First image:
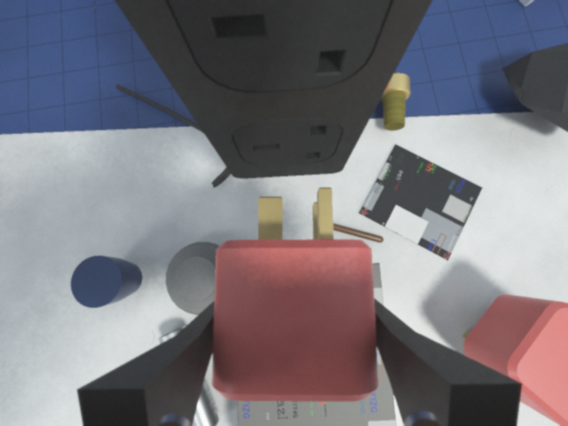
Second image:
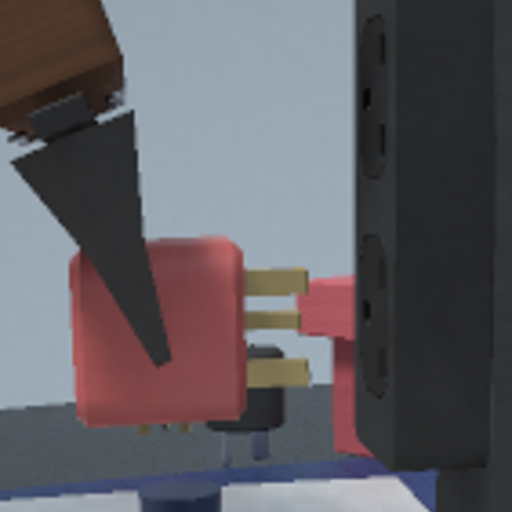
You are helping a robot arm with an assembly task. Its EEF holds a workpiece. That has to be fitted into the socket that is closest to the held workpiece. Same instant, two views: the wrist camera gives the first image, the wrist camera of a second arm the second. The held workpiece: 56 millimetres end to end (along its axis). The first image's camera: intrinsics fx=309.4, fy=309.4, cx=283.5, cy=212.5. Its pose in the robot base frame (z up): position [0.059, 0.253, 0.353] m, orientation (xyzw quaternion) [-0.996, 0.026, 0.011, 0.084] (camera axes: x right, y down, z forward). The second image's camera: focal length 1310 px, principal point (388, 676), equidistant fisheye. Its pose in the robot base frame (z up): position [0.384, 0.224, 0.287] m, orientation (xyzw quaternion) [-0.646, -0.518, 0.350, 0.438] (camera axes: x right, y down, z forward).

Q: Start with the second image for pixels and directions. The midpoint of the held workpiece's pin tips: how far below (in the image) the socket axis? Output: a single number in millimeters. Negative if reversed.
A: 1
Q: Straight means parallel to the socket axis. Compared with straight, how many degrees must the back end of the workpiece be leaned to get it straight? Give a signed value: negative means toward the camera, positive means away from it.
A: -3°
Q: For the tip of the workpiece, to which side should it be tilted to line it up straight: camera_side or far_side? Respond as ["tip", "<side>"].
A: ["tip", "far_side"]
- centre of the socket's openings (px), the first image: (287, 146)
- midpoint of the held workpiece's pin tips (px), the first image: (292, 197)
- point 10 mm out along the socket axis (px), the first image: (289, 174)
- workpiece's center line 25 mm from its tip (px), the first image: (293, 272)
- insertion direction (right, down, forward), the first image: [-0.05, -0.98, 0.17]
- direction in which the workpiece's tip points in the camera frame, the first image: [0.00, -0.99, 0.16]
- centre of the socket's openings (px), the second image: (373, 314)
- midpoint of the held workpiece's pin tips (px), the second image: (303, 322)
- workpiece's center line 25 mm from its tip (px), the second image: (203, 325)
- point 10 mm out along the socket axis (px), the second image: (334, 315)
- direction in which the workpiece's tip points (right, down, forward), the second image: [0.98, -0.07, 0.16]
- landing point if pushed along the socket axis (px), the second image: (374, 319)
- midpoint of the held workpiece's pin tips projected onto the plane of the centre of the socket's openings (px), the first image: (290, 147)
